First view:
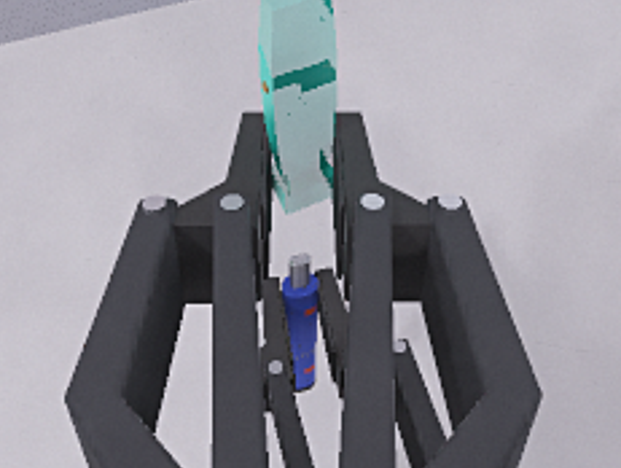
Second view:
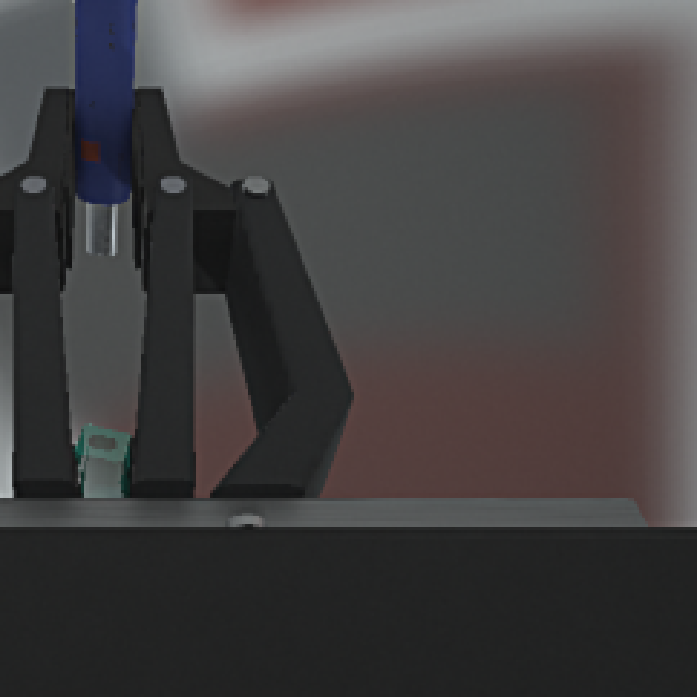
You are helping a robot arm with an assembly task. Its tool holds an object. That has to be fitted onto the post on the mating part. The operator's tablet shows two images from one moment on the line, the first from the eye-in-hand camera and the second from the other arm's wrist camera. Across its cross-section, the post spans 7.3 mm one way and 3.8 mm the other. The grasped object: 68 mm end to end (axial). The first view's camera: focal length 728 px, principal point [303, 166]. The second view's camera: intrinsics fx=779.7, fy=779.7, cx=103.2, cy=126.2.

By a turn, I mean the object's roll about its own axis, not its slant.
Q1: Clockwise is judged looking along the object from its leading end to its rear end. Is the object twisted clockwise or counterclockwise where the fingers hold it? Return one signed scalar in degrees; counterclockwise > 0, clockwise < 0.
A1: -24

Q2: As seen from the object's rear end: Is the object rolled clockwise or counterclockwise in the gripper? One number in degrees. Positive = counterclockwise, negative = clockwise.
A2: +24

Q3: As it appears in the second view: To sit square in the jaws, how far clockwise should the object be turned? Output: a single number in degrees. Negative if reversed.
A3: -24
